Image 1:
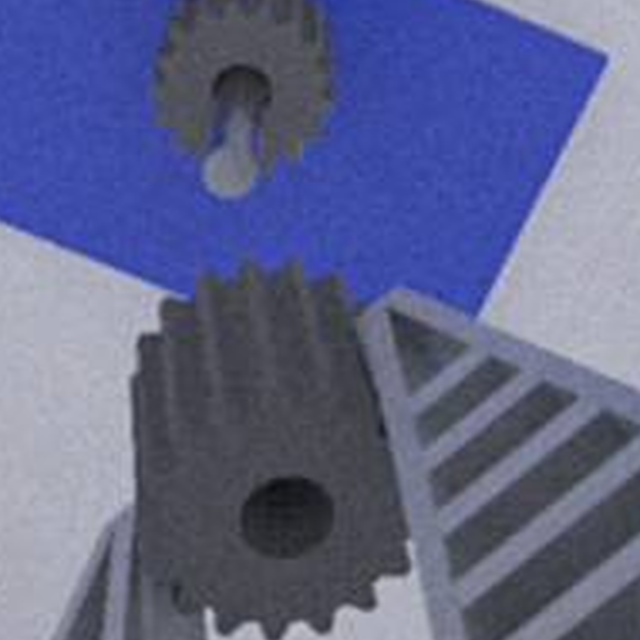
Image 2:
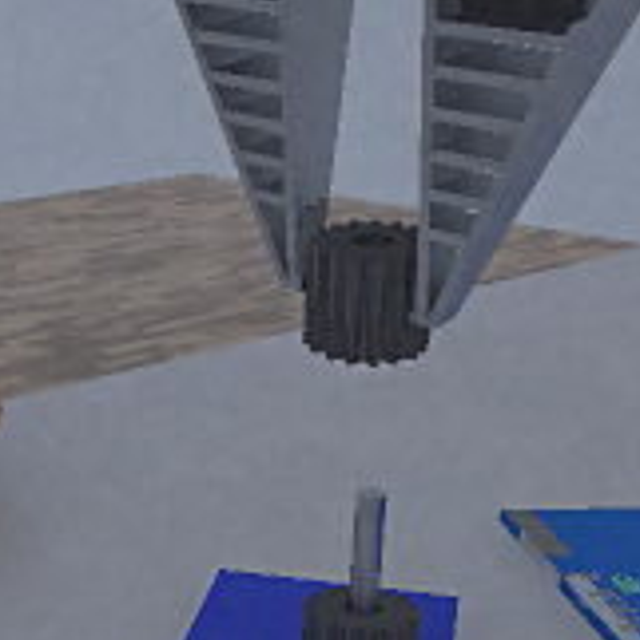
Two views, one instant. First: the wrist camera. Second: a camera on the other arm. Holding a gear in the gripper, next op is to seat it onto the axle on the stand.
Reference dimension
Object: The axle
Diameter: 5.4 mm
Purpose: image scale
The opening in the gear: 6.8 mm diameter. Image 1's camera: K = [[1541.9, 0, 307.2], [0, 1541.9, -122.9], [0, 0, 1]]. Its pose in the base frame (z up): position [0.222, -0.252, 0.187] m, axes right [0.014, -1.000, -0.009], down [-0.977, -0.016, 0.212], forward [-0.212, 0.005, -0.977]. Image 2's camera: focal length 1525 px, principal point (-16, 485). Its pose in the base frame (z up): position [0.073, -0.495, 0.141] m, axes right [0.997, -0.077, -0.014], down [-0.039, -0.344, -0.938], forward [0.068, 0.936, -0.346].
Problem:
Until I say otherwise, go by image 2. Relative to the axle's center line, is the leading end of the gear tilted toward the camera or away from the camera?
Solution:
away

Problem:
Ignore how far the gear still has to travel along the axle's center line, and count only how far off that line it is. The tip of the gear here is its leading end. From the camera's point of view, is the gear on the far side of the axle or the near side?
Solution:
The near side
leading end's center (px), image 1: (259, 371)
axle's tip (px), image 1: (230, 172)
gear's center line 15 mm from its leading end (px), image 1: (281, 489)
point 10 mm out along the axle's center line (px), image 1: (223, 214)
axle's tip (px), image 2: (371, 492)
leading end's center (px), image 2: (365, 341)
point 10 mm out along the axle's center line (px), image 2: (375, 440)
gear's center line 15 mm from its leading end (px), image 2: (371, 258)
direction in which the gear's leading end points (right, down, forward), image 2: [0.05, 0.87, 0.48]
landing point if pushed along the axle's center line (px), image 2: (353, 502)
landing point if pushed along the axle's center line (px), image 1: (271, 216)
